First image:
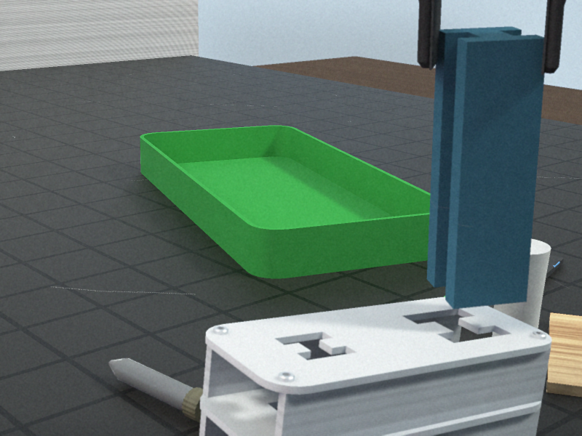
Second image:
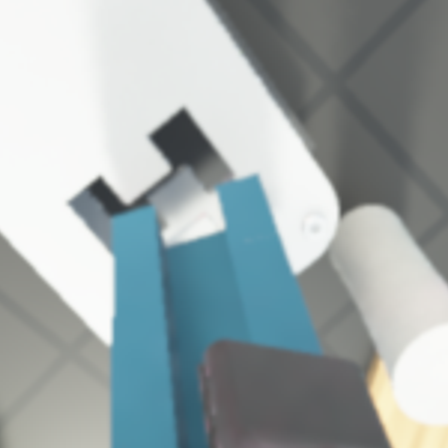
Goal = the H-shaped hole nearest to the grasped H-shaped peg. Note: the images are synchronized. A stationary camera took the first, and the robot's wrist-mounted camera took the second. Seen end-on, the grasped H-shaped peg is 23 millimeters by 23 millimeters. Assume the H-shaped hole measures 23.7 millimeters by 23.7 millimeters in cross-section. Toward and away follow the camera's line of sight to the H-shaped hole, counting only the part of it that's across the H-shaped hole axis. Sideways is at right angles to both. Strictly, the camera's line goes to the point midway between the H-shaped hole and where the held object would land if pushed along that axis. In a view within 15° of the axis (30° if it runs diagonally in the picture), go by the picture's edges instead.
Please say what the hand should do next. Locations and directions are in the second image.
Swing the grasped H-shaped peg's tail end 4.0 degrees right and 7.6 degrees farther from the camera, pivoting on its tip. Twist it 20.7 degrees counterclockwise, as seen from its tail end. Move the grasped H-shaped peg 2.4 mm left and 5.9 mm closer to the camera. Then push it straight in.
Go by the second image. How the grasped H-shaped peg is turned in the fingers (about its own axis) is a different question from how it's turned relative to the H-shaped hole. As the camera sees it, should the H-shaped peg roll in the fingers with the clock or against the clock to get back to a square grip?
with the clock
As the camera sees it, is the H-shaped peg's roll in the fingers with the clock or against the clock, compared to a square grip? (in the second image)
against the clock
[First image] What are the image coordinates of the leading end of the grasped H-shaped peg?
(475, 290)
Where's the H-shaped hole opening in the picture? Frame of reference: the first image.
(456, 324)
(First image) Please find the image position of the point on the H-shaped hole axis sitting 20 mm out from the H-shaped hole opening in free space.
(465, 261)
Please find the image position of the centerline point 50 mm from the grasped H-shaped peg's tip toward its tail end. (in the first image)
(484, 131)
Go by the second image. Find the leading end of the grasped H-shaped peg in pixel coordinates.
(203, 265)
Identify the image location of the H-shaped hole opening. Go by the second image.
(167, 210)
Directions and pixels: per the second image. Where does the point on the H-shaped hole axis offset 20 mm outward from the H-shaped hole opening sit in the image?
(187, 268)
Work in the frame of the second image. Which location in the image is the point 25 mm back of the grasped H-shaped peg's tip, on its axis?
(216, 332)
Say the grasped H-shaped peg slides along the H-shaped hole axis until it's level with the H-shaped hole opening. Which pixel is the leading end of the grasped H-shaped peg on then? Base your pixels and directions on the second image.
(192, 235)
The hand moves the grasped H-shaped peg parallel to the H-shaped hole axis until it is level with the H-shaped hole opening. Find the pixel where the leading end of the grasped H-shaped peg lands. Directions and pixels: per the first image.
(470, 321)
